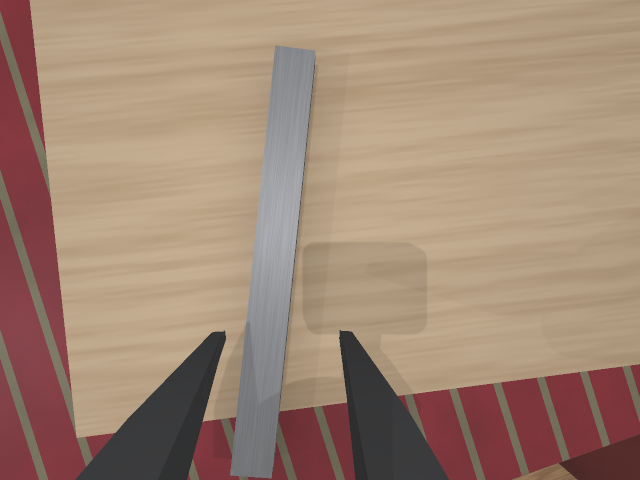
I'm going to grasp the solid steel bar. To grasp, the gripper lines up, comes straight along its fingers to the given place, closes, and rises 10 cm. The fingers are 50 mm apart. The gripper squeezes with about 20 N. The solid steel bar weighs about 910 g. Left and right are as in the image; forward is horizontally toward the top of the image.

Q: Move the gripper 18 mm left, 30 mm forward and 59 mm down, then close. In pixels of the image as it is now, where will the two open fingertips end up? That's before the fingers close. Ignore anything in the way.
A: [219, 259] and [300, 259]

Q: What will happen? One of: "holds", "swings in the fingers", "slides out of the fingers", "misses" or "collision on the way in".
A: holds

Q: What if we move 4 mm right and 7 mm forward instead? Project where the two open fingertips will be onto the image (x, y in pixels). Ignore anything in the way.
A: [234, 318] and [347, 318]
